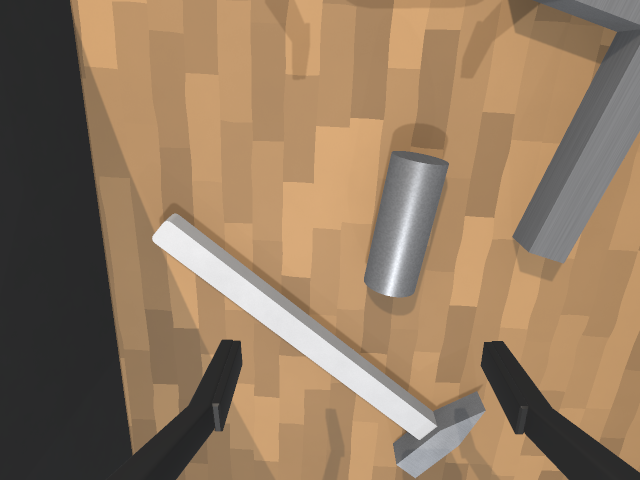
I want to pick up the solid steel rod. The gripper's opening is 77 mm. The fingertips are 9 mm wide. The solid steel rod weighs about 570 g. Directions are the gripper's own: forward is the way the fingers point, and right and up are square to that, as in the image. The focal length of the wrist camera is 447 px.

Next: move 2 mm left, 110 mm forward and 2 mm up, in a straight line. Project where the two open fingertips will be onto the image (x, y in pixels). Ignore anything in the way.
[273, 229] and [414, 229]

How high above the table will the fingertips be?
46 mm

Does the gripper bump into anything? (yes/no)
no

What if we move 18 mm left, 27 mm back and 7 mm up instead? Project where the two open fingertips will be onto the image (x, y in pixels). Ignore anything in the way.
[154, 388] and [449, 390]

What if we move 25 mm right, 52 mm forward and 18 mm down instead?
[322, 316] and [497, 317]

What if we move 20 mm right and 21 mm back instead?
[299, 397] and [579, 399]

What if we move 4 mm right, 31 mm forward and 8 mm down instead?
[266, 322] and [463, 323]

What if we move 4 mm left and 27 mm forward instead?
[244, 309] and [448, 310]

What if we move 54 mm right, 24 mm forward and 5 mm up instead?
[398, 304] and [611, 304]

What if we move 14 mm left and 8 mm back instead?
[192, 367] and [444, 369]

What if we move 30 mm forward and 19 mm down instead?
[259, 346] and [451, 347]
